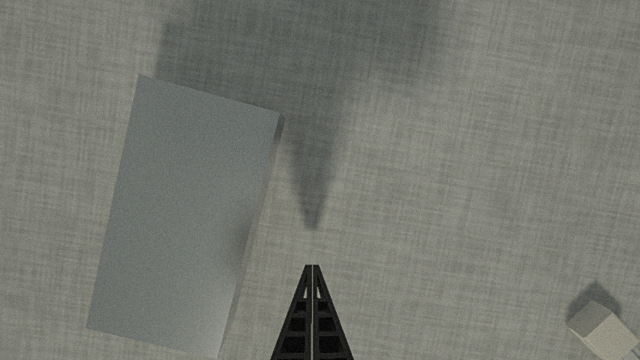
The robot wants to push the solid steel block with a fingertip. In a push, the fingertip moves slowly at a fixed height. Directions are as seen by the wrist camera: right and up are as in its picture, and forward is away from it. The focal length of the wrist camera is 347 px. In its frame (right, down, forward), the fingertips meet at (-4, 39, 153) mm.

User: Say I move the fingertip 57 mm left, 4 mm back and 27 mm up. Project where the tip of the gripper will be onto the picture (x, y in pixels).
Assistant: (178, 209)

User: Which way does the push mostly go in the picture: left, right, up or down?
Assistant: left

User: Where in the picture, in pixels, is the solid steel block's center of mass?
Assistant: (193, 215)

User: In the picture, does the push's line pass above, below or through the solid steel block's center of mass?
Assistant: Through it

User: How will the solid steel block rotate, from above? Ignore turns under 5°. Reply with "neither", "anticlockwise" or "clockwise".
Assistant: neither
